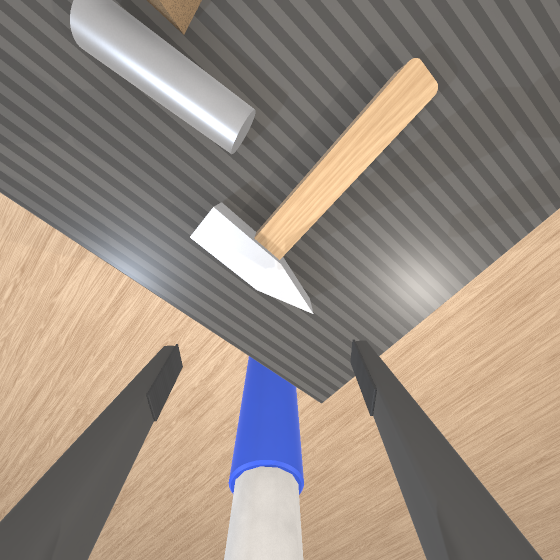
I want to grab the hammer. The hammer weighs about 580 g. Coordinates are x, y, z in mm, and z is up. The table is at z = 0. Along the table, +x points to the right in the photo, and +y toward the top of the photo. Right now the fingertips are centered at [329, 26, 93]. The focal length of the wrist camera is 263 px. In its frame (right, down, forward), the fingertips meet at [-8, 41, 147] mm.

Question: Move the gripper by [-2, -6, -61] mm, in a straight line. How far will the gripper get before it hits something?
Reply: All the way

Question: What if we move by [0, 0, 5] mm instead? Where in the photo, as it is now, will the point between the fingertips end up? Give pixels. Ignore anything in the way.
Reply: [265, 359]

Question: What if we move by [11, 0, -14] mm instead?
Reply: [284, 337]
